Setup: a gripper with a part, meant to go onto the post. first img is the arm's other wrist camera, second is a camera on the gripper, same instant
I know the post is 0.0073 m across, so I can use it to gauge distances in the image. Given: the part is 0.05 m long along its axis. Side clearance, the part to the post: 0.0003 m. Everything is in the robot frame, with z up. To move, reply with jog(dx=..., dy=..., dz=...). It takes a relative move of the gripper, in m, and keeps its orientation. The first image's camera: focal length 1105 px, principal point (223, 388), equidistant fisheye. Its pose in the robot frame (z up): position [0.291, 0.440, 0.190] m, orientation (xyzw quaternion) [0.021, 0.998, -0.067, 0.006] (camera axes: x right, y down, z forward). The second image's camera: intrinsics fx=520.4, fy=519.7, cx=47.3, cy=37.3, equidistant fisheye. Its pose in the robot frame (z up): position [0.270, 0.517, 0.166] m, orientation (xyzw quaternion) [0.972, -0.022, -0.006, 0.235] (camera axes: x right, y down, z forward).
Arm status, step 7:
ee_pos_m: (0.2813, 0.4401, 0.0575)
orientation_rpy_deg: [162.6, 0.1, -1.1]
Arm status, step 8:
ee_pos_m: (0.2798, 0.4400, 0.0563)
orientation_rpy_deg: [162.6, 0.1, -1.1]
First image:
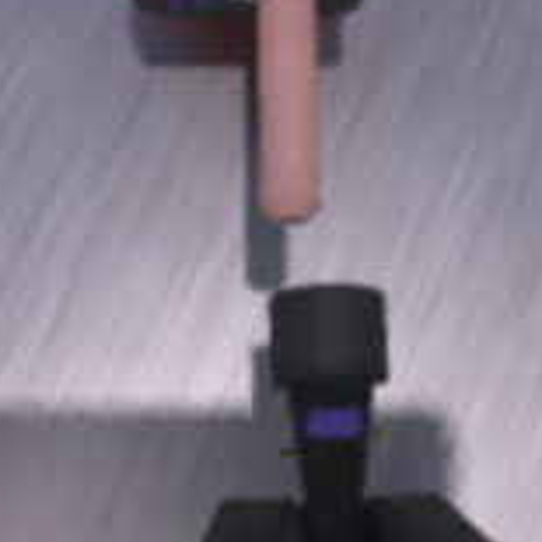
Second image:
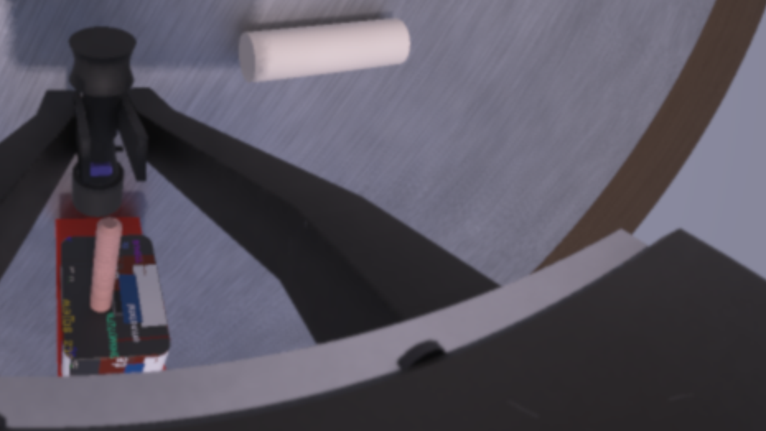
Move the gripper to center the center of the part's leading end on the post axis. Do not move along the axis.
jog(dx=0.0042, dy=-0.0002, dz=0.0010)
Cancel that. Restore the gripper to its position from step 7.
jog(dx=0.0015, dy=0.0001, dz=0.0012)
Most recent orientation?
[162.6, 0.1, -1.1]
